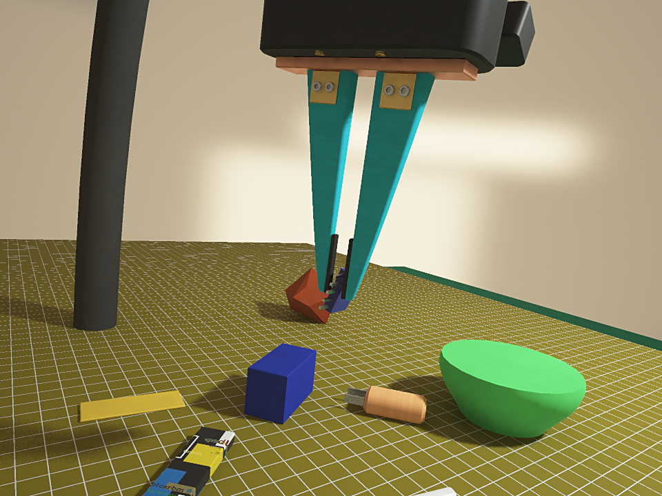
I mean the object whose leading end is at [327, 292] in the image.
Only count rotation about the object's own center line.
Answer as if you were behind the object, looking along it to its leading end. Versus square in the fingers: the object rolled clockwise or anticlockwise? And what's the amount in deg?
Anticlockwise, 15°

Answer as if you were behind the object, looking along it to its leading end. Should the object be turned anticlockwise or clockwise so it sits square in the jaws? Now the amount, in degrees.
Clockwise, 15°

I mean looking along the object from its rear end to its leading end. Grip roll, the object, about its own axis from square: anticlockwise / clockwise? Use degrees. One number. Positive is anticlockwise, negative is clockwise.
+15

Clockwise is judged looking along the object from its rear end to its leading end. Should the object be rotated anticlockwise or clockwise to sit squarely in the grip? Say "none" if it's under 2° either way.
Clockwise
